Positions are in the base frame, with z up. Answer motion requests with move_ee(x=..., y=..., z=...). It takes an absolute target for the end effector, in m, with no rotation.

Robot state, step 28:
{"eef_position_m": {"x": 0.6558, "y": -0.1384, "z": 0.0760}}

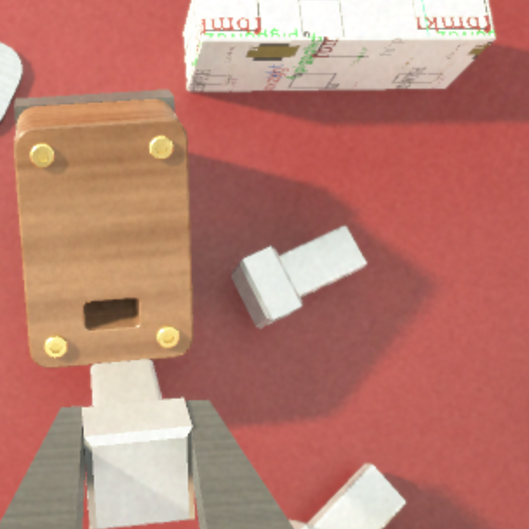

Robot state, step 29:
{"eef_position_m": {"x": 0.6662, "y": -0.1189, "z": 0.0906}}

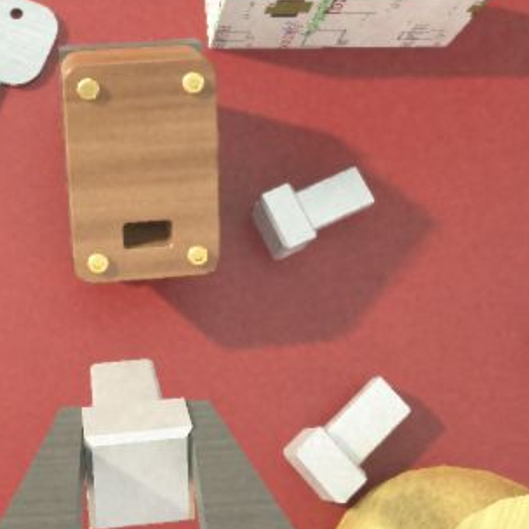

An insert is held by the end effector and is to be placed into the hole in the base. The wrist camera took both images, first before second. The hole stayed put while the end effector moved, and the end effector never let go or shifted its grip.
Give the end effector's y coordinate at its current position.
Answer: -0.1189 m
